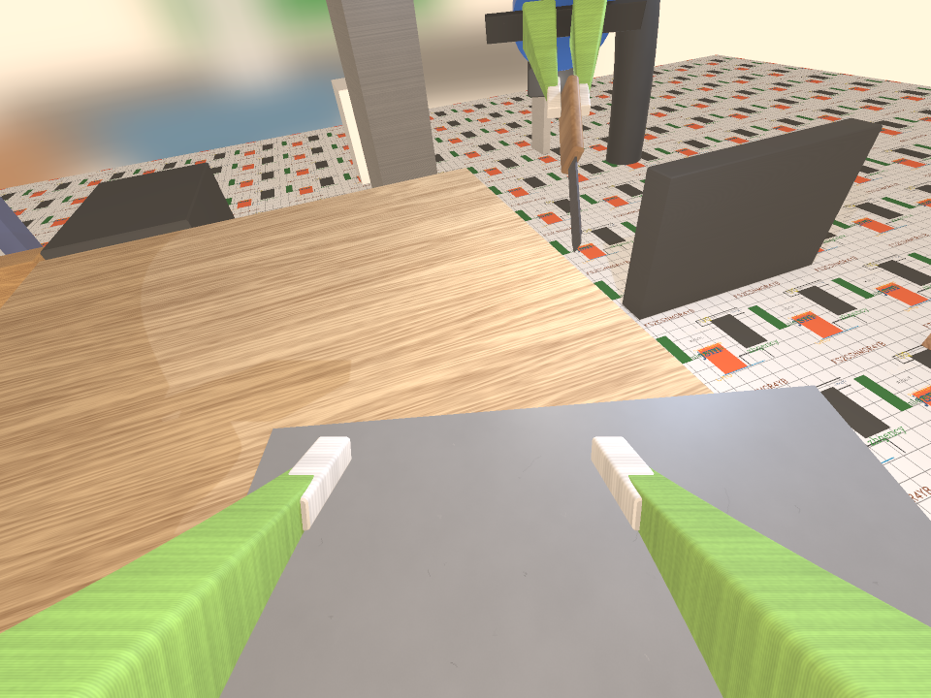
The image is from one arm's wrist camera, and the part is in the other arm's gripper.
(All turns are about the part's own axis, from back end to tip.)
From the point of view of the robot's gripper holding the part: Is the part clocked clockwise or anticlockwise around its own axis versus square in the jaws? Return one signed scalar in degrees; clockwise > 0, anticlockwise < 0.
-18

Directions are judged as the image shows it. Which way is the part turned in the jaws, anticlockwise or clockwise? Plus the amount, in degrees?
clockwise, 18°

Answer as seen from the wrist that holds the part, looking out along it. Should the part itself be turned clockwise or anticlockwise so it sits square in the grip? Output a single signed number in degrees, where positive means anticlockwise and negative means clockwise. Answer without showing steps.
-18

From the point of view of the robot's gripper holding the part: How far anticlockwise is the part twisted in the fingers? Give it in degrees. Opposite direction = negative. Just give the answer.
+18
